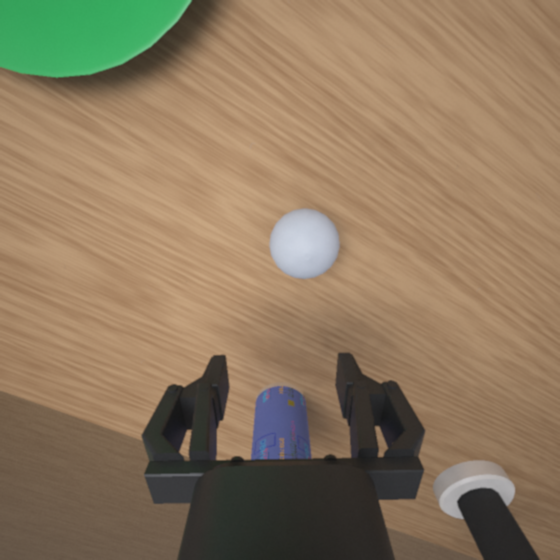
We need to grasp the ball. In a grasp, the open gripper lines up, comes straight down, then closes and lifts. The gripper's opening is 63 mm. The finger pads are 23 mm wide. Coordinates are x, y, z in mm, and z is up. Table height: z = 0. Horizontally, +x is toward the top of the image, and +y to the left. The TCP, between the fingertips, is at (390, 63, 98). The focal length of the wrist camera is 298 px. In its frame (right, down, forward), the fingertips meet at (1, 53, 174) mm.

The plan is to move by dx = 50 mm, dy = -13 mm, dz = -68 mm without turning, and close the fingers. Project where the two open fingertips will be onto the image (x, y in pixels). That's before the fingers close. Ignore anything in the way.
(255, 250) and (343, 249)

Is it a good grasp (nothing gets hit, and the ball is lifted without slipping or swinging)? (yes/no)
yes
